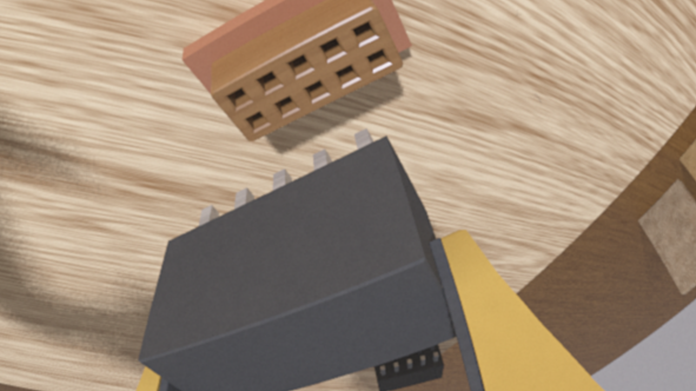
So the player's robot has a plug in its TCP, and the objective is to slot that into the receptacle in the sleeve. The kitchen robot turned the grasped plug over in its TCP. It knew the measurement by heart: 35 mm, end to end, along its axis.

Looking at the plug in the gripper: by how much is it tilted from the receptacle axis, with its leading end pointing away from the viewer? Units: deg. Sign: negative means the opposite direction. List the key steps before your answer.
If it were straight, the plug would be seen about 47° from end-on
It's seen about 38° from end-on
Its back end leans 47 - 38 = 9° toward the viewer, so its leading end points away from the viewer
Answer: 9
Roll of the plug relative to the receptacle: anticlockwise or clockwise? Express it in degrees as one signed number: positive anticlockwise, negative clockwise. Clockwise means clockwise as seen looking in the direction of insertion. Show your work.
Across its leading end, its midline runs from (218, 227) to (379, 150)
Matched to the receptacle, that would run from (216, 225) to (380, 152)
So it's rolled about 2° anticlockwise
Answer: 2
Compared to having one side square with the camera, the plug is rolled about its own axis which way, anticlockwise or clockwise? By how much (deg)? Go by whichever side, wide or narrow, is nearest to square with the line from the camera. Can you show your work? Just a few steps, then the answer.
Across its leading end, its midline runs from (218, 227) to (379, 150)
Square to the camera, that would run from (200, 193) to (387, 189)
So it's rolled about 30° anticlockwise
Answer: Anticlockwise, 30°
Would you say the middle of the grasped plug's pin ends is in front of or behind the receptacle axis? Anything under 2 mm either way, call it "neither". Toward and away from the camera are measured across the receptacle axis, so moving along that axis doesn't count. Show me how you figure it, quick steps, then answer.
Leading end at (294, 191), receptacle at (308, 79)
Gap along the axis ≈ 30.3 mm
Pushed straight in, it lands at (277, 96)
Its miss has a component of 9.9 px away from the viewer
Scale that way ≈ 3.61 px/mm
Offset = 9.9 / 3.61 = 2.7 mm
Answer: Behind
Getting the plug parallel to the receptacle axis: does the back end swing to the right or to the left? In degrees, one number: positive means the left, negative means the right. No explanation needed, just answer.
-5
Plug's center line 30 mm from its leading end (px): (296, 327)
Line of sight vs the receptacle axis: 34°
